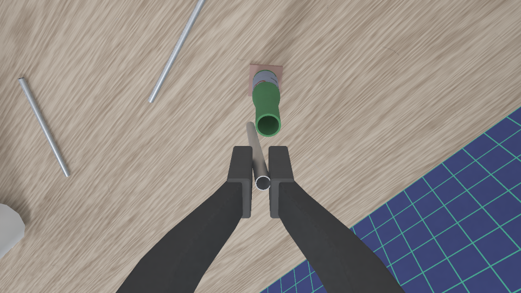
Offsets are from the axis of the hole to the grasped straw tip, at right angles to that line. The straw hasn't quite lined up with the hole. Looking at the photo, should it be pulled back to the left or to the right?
It should be pulled back to the right.
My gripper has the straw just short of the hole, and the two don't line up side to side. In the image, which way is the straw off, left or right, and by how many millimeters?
Left, 11.8 mm
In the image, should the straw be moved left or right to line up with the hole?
Right
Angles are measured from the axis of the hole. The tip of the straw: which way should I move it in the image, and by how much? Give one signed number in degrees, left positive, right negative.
-4°
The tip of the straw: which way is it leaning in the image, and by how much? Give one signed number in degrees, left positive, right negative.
4°
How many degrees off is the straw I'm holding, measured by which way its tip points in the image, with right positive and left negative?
-4°
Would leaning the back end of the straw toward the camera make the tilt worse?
Yes
